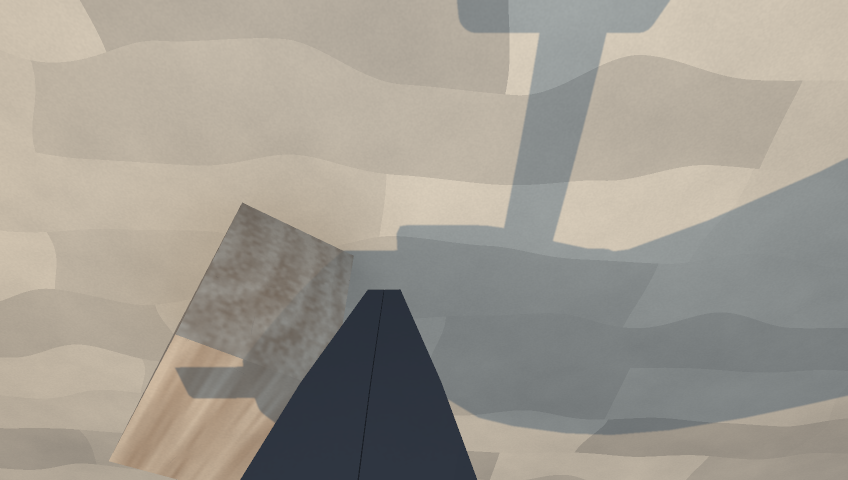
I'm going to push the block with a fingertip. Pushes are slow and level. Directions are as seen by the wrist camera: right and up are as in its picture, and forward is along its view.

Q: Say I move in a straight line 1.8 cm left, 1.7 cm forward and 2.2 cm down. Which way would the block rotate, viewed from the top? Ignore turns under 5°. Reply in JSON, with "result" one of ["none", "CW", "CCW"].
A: {"result": "CW"}

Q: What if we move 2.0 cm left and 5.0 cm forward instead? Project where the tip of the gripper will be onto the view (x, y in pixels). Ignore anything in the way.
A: (339, 279)

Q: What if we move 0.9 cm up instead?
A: (385, 259)
